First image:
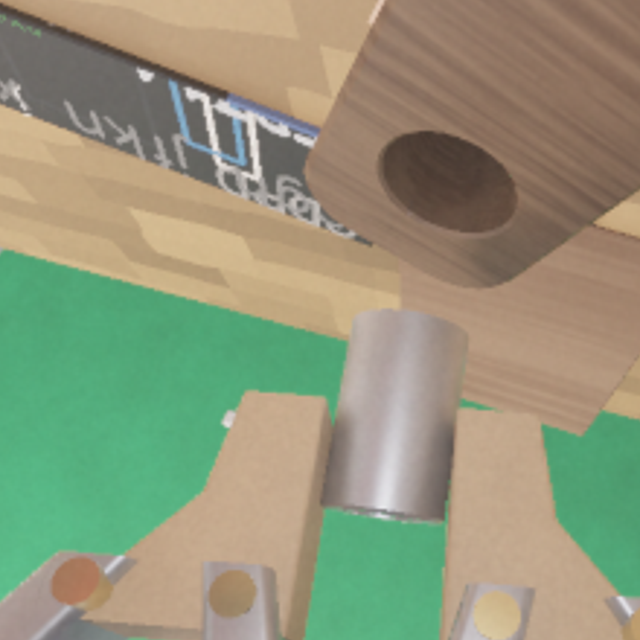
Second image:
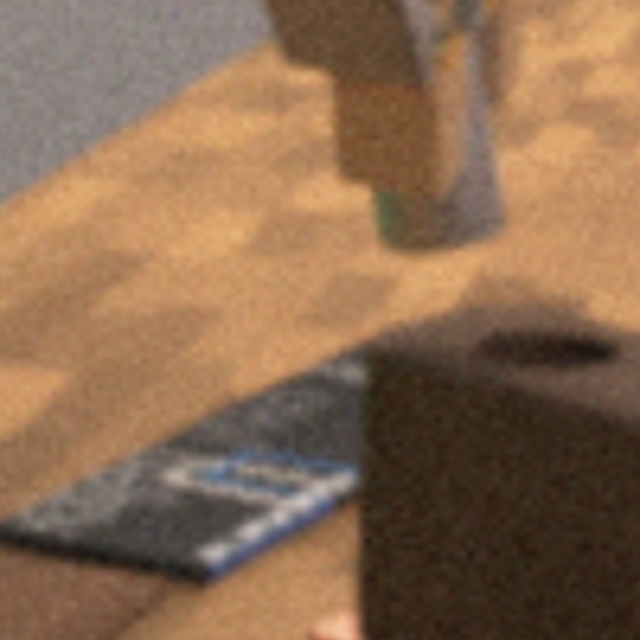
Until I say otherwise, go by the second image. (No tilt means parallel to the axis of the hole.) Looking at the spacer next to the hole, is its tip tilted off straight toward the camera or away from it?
Its tip is tilted off away from the camera.
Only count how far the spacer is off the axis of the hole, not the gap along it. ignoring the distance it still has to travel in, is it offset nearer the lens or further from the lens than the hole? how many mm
further from the lens, 3.8 mm
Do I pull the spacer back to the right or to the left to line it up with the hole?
right
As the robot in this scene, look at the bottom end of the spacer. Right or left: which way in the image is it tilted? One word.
right
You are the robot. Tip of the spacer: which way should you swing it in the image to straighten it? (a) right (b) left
b
